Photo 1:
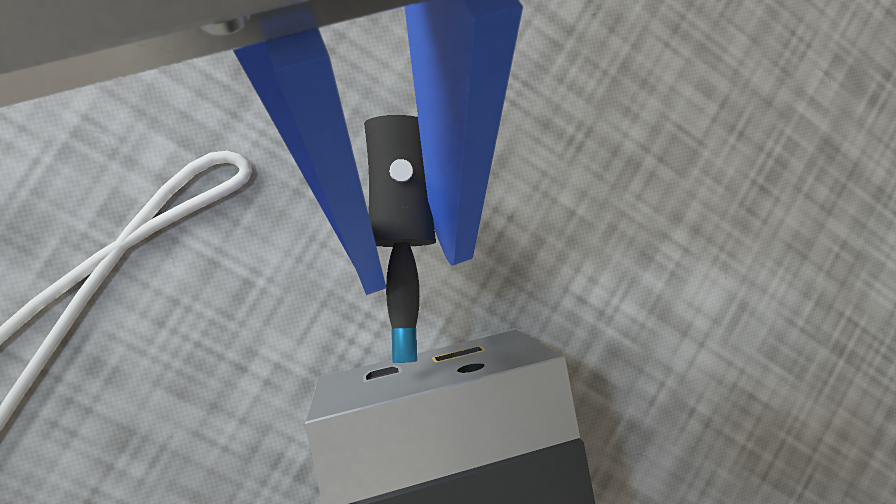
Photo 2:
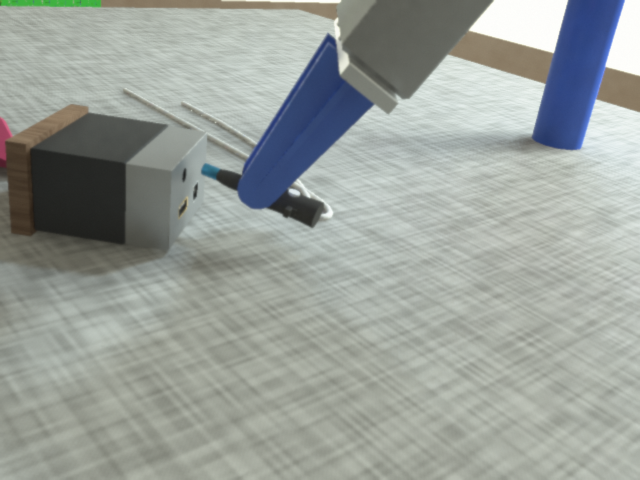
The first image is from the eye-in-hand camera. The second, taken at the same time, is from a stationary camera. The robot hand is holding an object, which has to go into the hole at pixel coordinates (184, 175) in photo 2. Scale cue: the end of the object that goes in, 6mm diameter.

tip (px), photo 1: [404, 362]
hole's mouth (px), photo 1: [470, 367]
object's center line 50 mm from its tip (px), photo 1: [399, 159]
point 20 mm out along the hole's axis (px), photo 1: [454, 287]
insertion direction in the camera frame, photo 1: [0.20, 0.98, 0.06]
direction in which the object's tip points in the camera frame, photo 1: [0.04, 0.99, -0.14]
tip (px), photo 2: [203, 168]
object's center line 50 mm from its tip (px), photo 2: [299, 207]
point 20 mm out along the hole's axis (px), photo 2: [227, 182]
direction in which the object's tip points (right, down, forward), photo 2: [-0.91, -0.38, 0.15]
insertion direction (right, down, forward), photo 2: [-0.99, -0.16, 0.05]
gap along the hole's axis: 5.0 mm
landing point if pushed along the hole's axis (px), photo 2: [193, 167]
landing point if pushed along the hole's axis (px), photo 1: [409, 382]

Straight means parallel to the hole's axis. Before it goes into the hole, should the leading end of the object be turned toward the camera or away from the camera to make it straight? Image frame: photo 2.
toward

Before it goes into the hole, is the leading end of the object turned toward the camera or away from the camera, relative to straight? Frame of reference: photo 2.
away

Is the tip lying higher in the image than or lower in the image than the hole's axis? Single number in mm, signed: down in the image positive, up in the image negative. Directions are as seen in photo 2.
-4.4

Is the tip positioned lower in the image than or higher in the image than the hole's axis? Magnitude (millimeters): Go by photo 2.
higher, 4.4 mm

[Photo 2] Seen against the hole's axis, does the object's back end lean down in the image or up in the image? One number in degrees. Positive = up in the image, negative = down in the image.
-13

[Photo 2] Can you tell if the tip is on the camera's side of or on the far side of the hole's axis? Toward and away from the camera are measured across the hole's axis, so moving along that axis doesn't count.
far side

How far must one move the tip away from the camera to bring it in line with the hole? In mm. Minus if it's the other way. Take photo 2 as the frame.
-14.6
